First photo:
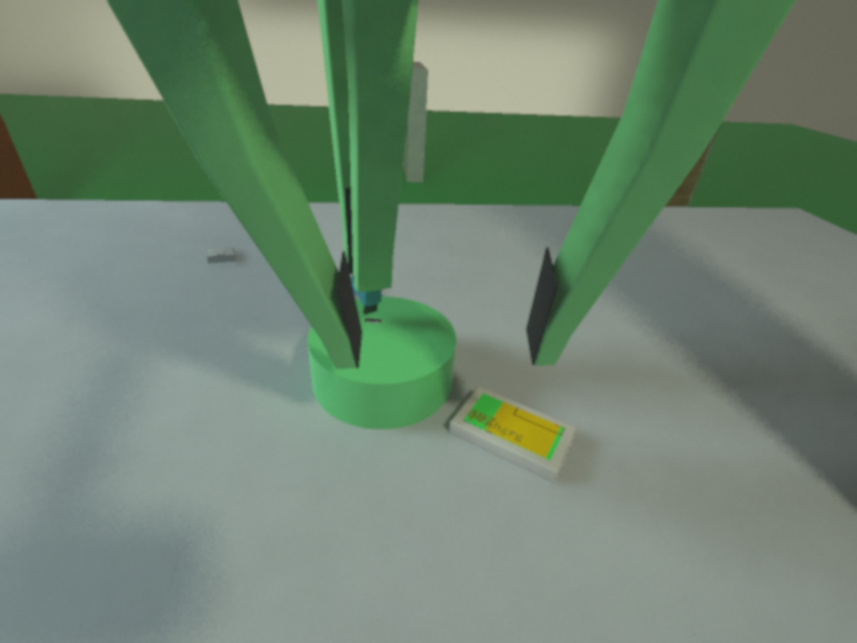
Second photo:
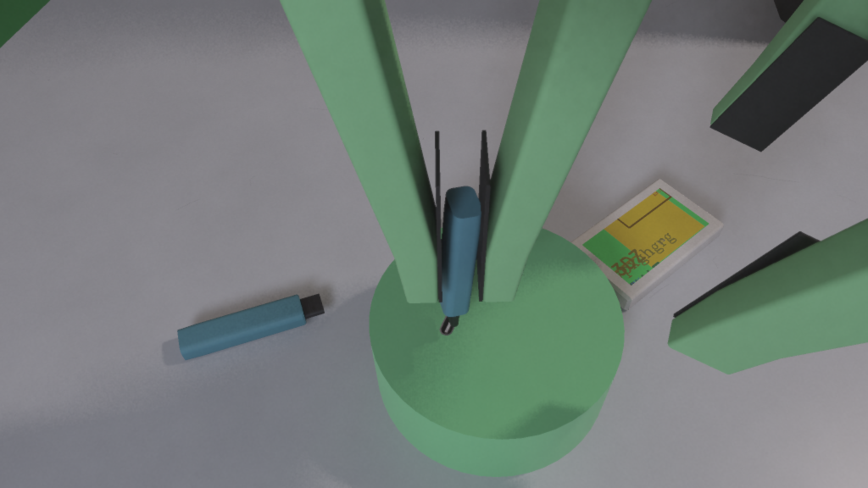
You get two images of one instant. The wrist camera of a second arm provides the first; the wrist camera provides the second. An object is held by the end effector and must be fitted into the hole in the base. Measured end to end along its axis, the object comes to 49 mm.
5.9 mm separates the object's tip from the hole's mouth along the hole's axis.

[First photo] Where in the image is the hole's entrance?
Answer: [372, 320]
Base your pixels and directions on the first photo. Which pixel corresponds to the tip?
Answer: [370, 312]
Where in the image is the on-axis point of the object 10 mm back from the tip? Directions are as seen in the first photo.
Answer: [370, 296]
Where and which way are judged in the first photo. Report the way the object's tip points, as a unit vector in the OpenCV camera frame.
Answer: [-0.10, 0.80, 0.60]
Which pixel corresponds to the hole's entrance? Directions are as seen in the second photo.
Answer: [450, 321]
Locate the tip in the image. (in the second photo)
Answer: [451, 315]
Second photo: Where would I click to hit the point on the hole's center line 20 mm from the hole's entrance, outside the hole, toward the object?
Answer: [449, 284]
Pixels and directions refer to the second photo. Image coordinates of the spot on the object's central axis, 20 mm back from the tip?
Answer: [455, 274]
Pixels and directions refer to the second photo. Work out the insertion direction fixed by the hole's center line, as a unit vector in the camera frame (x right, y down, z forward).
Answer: [0.02, 0.62, 0.78]
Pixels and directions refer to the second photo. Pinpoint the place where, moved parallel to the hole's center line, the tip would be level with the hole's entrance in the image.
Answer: [451, 326]
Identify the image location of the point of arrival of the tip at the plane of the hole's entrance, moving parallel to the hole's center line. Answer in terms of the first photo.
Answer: [370, 321]
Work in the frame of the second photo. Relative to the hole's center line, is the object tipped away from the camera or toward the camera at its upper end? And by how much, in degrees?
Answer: 2° away
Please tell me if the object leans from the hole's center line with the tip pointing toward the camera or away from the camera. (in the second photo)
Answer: toward
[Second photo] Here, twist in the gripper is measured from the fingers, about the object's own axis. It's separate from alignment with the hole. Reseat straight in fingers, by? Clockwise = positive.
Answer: +14°
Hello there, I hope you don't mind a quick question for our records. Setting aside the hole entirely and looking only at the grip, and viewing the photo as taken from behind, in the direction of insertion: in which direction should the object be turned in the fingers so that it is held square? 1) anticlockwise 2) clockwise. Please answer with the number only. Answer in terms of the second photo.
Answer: 2
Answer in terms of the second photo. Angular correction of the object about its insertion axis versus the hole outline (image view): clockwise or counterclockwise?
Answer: clockwise
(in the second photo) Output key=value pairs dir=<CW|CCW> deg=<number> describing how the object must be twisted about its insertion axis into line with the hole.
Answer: dir=CW deg=38
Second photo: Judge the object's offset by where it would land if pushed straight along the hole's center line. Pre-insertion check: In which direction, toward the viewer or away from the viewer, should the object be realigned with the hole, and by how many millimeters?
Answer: Away from the viewer, 1.4 mm
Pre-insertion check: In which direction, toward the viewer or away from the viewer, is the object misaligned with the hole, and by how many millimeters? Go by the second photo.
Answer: Toward the viewer, 1.4 mm
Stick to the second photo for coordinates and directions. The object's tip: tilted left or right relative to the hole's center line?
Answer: left
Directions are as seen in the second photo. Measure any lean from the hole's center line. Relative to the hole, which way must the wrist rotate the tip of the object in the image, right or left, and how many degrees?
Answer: Right, 3 degrees
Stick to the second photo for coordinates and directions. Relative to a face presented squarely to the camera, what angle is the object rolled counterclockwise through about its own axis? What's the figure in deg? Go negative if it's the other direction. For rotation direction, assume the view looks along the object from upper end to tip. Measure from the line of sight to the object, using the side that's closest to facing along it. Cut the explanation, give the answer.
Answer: 21
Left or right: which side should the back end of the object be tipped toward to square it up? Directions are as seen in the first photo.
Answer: Left
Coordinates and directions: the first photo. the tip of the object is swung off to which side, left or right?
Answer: left
